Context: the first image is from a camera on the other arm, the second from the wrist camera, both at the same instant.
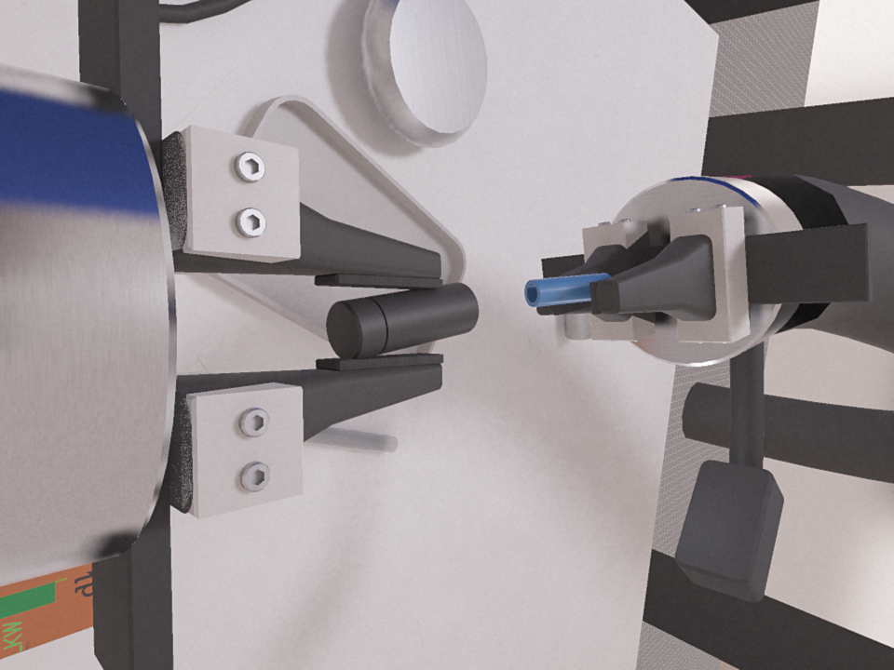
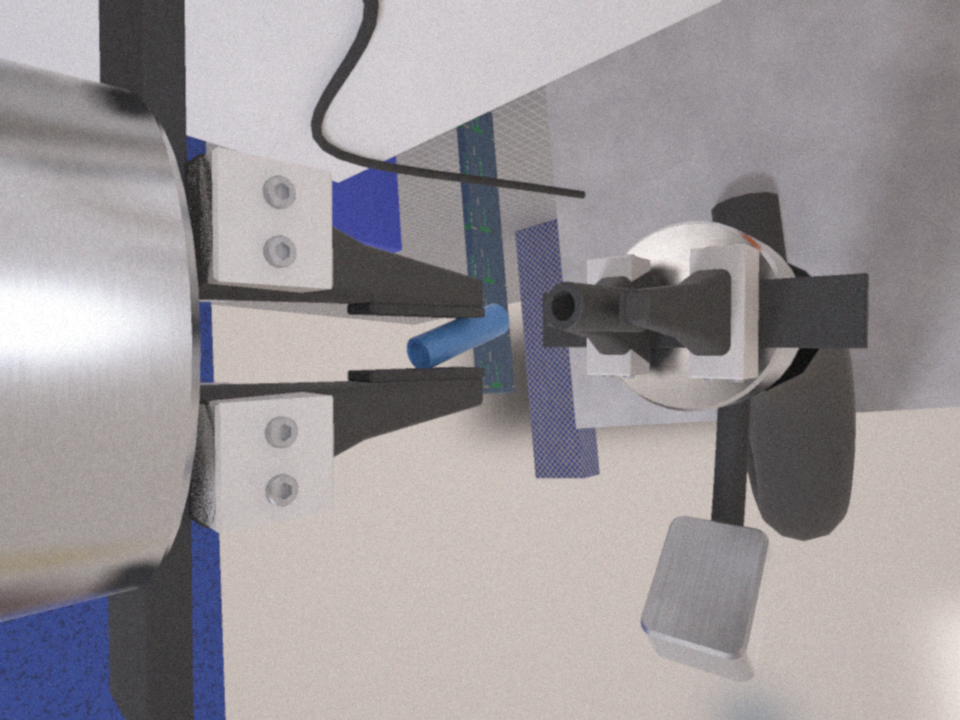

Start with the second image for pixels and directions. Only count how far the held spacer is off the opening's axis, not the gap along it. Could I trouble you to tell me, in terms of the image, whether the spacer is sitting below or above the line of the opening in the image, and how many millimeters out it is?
Below, 4 mm
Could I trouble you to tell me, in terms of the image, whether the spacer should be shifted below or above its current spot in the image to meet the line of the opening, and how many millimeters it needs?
Above, 4 mm
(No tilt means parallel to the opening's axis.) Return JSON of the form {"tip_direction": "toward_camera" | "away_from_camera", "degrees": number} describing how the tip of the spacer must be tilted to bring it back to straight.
{"tip_direction": "toward_camera", "degrees": 4}
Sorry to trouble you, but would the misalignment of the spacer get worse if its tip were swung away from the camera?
Yes
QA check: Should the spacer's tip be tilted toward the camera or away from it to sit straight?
The tip should be tilted 4° toward the camera.
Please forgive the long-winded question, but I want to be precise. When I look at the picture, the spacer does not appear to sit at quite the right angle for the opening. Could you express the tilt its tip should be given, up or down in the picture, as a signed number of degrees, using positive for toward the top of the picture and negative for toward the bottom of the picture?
-18°
